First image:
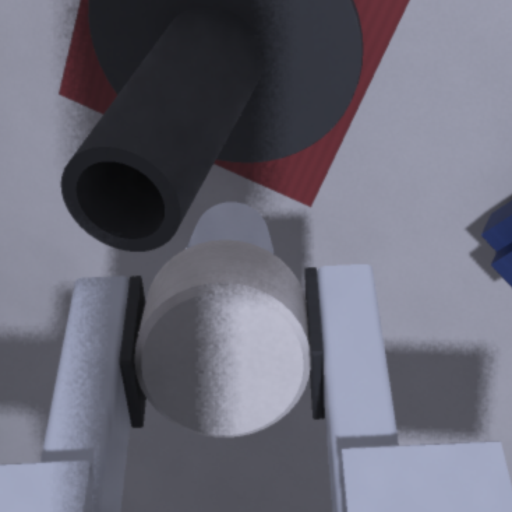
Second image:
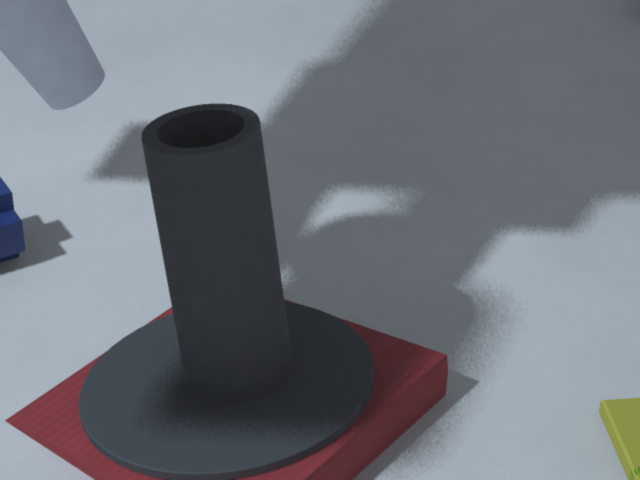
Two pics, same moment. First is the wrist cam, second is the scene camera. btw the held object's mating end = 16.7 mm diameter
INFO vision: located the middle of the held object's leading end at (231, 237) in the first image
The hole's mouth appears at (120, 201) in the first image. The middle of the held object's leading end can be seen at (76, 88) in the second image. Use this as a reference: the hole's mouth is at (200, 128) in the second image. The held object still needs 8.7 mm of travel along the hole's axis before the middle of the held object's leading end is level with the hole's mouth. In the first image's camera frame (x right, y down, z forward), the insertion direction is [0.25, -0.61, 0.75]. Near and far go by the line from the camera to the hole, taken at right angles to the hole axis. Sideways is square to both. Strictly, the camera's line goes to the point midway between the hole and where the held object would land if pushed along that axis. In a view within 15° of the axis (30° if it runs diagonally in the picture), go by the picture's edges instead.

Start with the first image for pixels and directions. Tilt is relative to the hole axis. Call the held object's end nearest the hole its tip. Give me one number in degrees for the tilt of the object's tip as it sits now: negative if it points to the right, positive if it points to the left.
+6°

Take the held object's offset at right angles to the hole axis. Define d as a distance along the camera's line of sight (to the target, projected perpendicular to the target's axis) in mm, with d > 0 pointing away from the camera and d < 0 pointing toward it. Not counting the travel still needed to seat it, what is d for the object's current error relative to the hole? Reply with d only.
-13.3

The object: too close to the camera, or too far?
Too close

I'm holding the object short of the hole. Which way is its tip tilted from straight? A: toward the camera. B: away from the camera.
B

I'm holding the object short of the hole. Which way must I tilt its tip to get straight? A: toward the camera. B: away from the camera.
A
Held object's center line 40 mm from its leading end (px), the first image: (223, 350)
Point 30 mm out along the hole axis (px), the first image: (52, 307)
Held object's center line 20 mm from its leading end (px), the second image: (20, 7)
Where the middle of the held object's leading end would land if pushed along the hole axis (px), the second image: (84, 128)
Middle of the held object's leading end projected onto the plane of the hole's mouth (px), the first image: (245, 207)
